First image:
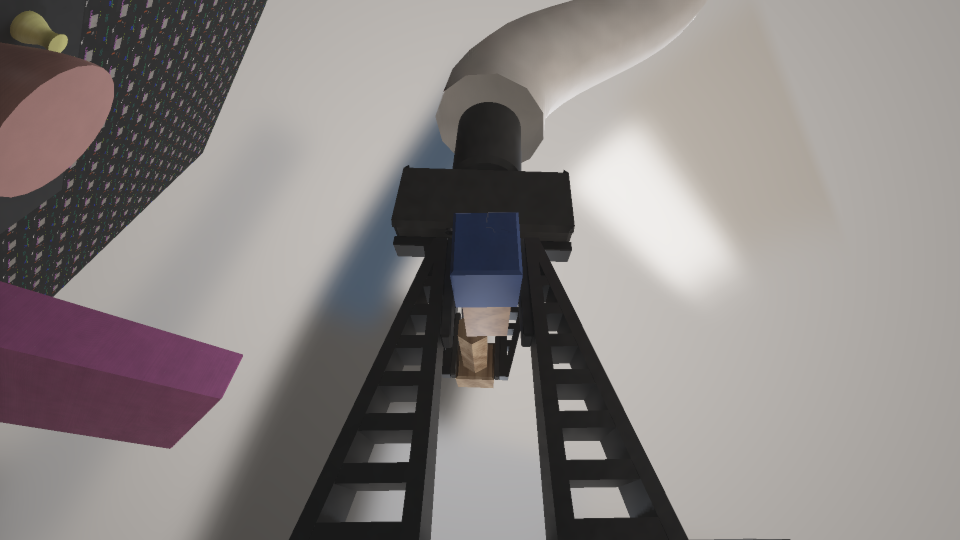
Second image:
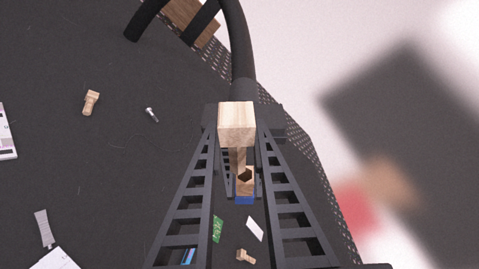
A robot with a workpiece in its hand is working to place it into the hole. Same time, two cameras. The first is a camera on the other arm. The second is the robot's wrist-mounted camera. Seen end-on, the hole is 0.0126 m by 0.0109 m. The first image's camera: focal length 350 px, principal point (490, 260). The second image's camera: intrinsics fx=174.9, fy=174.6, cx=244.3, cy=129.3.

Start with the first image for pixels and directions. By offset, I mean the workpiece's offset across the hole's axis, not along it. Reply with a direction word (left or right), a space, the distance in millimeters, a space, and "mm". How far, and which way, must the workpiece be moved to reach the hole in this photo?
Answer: right 5.2 mm
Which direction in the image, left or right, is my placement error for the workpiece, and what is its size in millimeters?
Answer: Left, 5.2 mm
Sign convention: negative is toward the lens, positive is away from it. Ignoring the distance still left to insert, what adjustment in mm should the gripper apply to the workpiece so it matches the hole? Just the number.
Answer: 0.7
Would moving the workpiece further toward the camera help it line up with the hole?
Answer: No
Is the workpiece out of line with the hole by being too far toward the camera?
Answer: Yes
